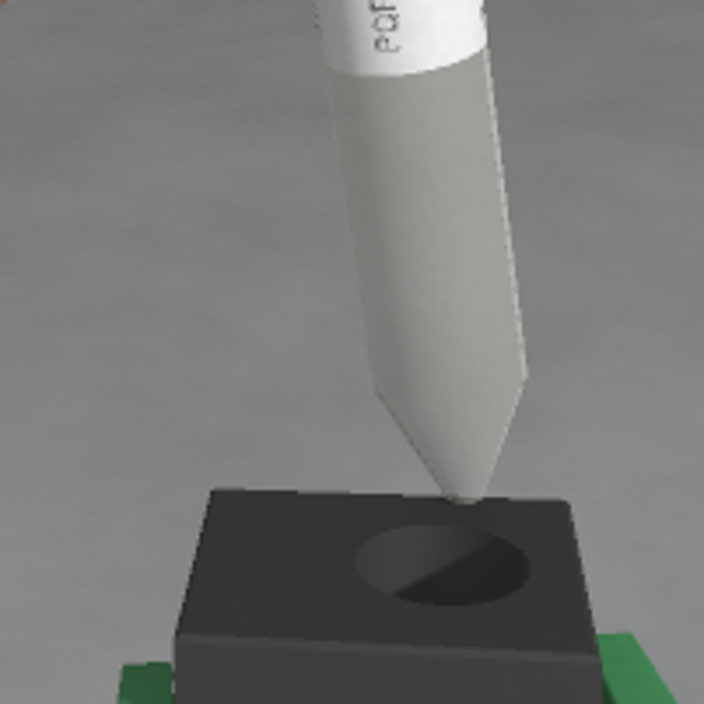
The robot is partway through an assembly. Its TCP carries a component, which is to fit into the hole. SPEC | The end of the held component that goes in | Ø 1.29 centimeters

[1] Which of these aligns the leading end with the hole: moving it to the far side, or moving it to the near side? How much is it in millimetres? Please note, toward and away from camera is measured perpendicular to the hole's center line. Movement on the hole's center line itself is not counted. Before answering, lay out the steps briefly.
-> Leading end at (464,494), hole at (442,563)
Gap along the axis ≈ 0.4 mm
Pushed straight in, it lands at (464,498)
Its miss has a component of 65.5 px to the far side
Scale that way ≈ 5.45 px/mm
Offset = 65.5 / 5.45 = 12.0 mm
So: Near side, 12.0 mm
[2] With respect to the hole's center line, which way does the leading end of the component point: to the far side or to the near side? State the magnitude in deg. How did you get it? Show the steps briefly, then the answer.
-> If it were straight, the component would be seen about 65° from end-on
It's seen about 57° from end-on
Its tail end leans 65 - 57 = 8° to the near side, so its leading end points to the far side
So: Far side, 8 degrees
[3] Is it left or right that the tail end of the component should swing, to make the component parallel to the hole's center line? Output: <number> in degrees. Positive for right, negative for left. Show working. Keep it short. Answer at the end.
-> Leading end at (464,494)
30 mm back along its center line: (421,176)
If it were straight, that would be at (461,157)
The difference has a component of 39.7 px left
At about 12.42 px/mm, that's 39.7 / 12.42 = 3.2 mm
Its tail end leans asin(3.2 / 30) = 6° that way, so its leading end points right
So: 6
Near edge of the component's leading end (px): (465,504)
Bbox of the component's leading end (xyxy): [446, 483, 483, 504]
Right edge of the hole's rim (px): (530,567)
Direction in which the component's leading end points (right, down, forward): [0.19, 0.94, 0.30]
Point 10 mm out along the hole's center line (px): (440,446)
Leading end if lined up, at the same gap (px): (442,558)
